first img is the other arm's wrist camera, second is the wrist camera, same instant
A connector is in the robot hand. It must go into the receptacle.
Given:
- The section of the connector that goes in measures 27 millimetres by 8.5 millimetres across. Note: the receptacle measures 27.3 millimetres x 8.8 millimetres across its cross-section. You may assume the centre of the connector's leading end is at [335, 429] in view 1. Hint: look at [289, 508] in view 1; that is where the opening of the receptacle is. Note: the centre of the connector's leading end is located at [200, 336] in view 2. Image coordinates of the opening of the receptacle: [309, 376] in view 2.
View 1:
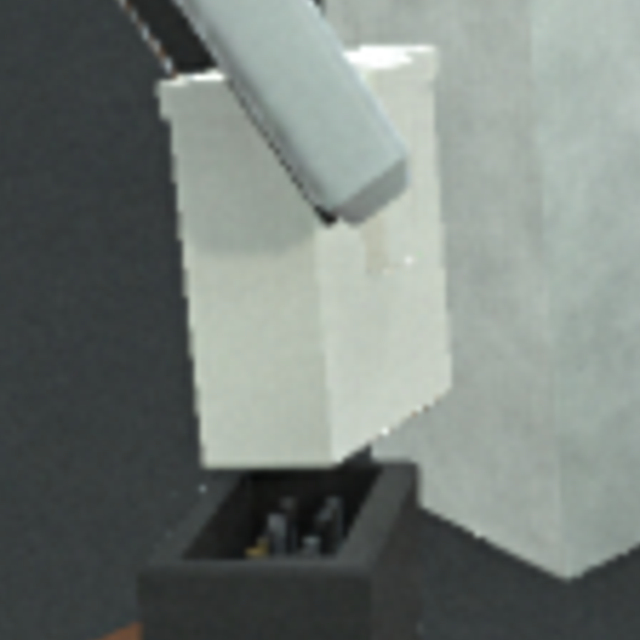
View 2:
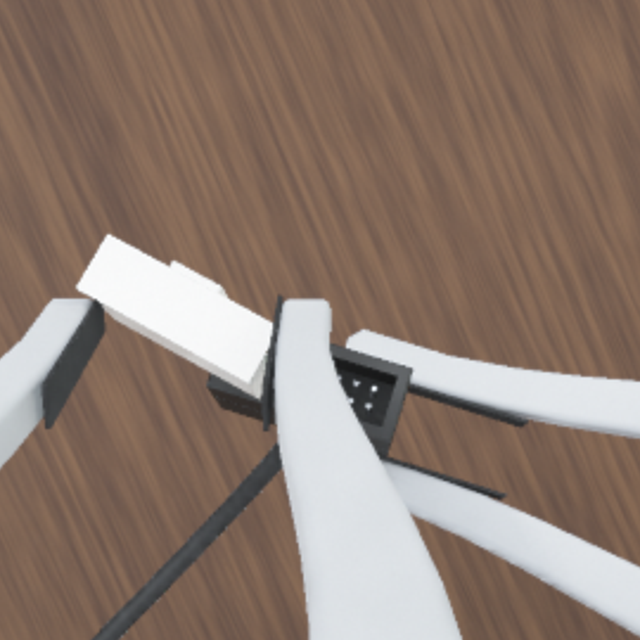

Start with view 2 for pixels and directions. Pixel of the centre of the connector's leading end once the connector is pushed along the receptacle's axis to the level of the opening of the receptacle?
[201, 338]

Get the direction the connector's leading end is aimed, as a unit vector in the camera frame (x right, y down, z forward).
[0.05, 0.14, 0.99]

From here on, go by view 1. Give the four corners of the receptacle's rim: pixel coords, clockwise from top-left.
[249, 466], [384, 465], [336, 558], [179, 558]

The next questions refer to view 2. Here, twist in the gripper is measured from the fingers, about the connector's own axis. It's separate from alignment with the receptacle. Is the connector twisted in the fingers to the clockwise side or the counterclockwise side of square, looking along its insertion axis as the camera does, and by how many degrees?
the clockwise side, 29 degrees

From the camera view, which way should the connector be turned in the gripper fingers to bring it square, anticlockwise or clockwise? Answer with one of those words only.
anticlockwise

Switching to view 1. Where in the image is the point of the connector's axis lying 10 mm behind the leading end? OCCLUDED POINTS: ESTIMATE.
[323, 275]

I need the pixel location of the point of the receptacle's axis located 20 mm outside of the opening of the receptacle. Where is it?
[273, 162]

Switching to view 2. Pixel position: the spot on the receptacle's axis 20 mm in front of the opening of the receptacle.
[304, 350]

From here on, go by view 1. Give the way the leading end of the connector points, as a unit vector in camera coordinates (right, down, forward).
[0.06, 0.93, 0.37]

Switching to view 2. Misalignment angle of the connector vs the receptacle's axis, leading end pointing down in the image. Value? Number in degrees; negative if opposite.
-2

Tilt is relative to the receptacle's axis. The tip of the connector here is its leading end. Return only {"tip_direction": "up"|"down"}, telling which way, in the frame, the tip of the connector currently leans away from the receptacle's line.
{"tip_direction": "up"}

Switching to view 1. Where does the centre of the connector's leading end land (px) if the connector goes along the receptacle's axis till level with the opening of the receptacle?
[336, 451]

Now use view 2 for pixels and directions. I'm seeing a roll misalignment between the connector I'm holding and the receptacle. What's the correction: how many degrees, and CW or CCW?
11° CCW

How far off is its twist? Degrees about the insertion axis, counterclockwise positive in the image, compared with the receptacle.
-11

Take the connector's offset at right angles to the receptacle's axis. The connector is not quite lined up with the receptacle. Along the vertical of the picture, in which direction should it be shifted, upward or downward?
Downward

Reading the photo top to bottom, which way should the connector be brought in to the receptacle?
Toward the bottom
